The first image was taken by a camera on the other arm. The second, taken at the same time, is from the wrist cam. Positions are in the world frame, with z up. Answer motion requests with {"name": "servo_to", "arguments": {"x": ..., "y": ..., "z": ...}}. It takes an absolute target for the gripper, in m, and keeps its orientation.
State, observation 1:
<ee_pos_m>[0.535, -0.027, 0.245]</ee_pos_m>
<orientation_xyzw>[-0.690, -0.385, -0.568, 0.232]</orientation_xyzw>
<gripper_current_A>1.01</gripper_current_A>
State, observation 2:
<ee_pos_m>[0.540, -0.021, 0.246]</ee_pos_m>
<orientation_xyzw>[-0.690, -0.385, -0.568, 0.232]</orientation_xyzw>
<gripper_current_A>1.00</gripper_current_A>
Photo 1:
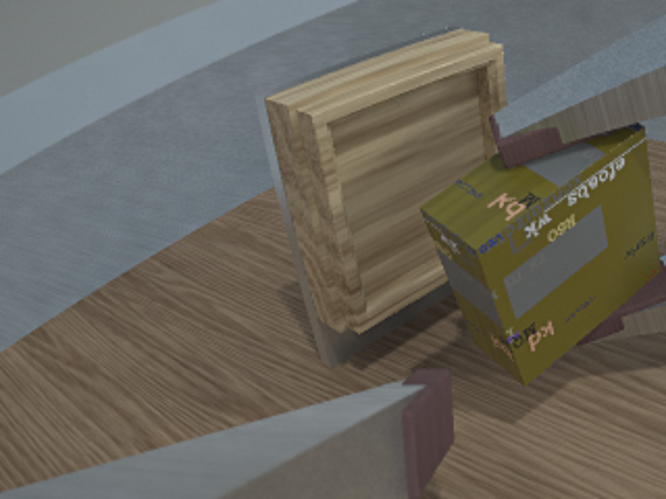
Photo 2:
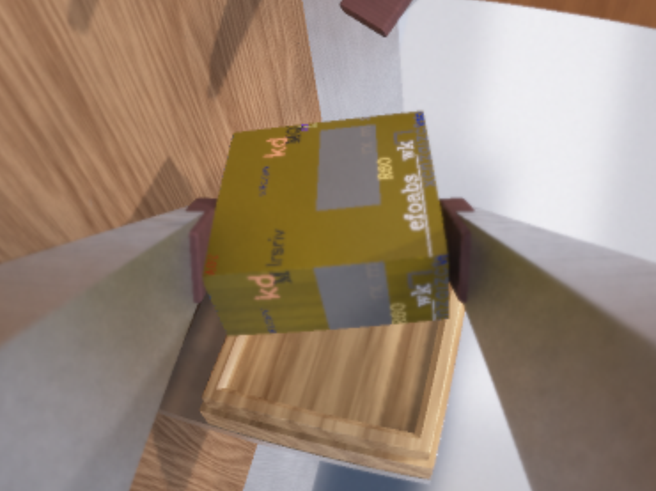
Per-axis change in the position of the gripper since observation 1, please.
[0.005, 0.006, 0.001]

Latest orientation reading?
[-0.690, -0.385, -0.568, 0.232]

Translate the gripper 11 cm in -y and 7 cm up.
{"name": "servo_to", "arguments": {"x": 0.540, "y": -0.131, "z": 0.316}}
